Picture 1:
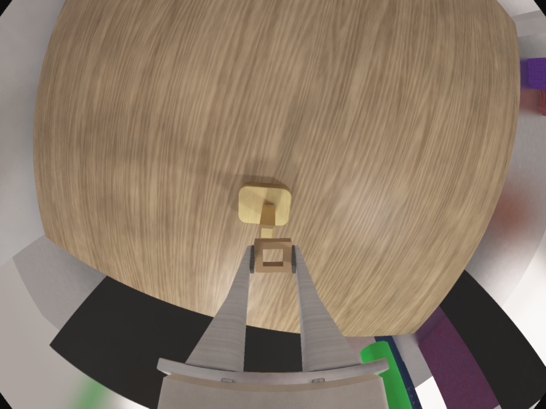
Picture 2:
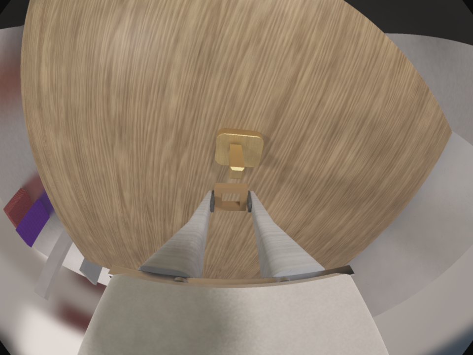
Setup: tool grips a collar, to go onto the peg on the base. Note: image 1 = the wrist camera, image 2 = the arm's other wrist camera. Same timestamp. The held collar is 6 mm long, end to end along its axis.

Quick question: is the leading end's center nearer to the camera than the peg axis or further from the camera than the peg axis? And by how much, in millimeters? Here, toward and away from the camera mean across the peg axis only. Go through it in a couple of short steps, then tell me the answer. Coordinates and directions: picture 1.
Picture 1: leading end at (272,253), peg at (266,233)
Picture 2: leading end at (231,195), peg at (236,174)
Let g be the gap along the axis, d the offset away from picture 1's camera, and s the offset to the right in picture 1
s ≈ 5.4 mm
In picture 1 it looks 13.3 mm out along the axis: 0.48 g + 0.88 d - 0.03 s = 13.3
In picture 2 it looks 15.1 mm out along the axis: 0.58 g - 0.81 d - 0.11 s = 15.1
Solving: g = 27.5 mm, d = 0.3 mm
=> further, 0.3 mm
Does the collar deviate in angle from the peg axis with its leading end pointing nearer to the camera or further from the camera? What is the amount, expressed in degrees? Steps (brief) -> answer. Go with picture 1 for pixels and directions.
Leading end at (272,253)
10 mm back along its center line: (273,261)
If it were straight, that would be at (272,262)
The difference has a component of 0.5 px nearer to the camera
At about 1.26 px/mm, that's 0.5 / 1.26 = 0.4 mm
Its back end leans asin(0.4 / 10) = 2° that way, so its leading end points further from the camera
=> further, 2°
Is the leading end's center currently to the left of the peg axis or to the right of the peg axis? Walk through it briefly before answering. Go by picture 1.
Leading end at (272,253), peg at (266,233)
Gap along the axis ≈ 27.6 mm
Pushed straight on, it lands at (273,234)
Its miss has a component of 6.8 px to the right
Scale that way ≈ 1.27 px/mm
Offset = 6.8 / 1.27 = 5.4 mm
=> right
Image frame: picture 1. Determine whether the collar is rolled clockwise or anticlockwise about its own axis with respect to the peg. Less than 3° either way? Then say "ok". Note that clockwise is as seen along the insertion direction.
anticlockwise
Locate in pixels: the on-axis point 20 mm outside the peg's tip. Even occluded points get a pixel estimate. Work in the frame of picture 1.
(265,246)
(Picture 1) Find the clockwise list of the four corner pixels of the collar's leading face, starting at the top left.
(254,238), (291,237), (289,267), (255,267)
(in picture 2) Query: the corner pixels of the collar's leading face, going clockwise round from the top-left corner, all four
(214,182), (247,183), (245,205), (216,205)
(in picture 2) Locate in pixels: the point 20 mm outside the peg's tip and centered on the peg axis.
(237,189)
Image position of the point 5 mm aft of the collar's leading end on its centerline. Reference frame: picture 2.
(230,199)
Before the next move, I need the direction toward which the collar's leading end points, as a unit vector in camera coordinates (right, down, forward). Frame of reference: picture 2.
[-0.01, -0.62, 0.78]
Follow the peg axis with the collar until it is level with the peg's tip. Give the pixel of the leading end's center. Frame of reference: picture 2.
(230,173)
